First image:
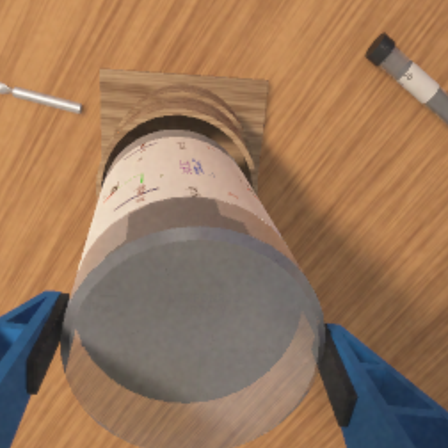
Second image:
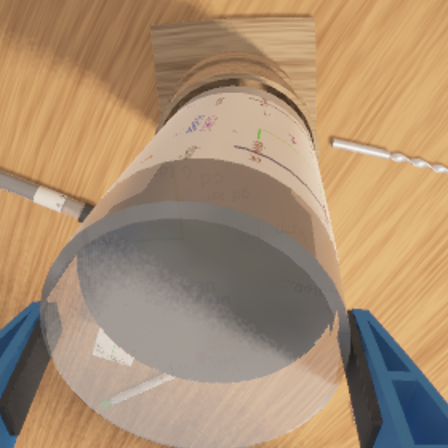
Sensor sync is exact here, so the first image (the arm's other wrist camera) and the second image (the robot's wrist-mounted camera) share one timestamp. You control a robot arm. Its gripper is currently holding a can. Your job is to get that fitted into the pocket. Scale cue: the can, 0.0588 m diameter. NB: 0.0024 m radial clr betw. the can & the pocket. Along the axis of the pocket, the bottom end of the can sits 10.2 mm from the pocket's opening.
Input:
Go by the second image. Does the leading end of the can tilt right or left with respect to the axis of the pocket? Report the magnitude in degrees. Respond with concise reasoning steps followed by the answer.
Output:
Leading end at [237, 158]
50 mm back along its center line: [224, 207]
If it were straight, that would be at [237, 208]
The difference has a component of 12.7 px left
At about 3.4 px/mm, that's 12.7 / 3.4 = 3.7 mm
Its back end leans asin(3.7 / 50) = 4° that way, so its leading end points right
Final answer: 4° right
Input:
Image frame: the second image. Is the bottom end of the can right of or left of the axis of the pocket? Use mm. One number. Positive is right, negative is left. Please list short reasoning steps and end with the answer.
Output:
Leading end at [237, 158], pocket at [236, 153]
Gap along the axis ≈ 10.2 mm
Pushed straight in, it lands at [237, 150]
Its miss has a component of 1.0 px right
Scale that way ≈ 2.48 px/mm
Offset = 1.0 / 2.48 = 0.4 mm
Final answer: 0.4
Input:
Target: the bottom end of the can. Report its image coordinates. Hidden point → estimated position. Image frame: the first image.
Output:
[175, 205]
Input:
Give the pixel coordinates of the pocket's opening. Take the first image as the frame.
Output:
[177, 195]
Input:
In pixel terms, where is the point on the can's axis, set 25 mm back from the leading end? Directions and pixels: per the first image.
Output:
[177, 224]
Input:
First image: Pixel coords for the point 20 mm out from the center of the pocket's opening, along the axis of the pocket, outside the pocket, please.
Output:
[175, 209]
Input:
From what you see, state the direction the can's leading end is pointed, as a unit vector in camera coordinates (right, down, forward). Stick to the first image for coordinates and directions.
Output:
[-0.08, -0.49, 0.87]
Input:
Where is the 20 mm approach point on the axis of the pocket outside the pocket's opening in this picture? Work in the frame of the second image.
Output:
[236, 168]
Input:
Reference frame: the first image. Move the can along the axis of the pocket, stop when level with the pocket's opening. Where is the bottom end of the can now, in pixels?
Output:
[176, 198]
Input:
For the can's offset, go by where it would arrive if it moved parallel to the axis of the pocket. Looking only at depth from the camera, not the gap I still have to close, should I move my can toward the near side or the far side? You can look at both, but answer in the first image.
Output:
Toward the near side.
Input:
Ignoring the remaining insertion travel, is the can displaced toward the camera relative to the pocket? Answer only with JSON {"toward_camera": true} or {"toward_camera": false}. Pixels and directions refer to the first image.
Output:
{"toward_camera": false}
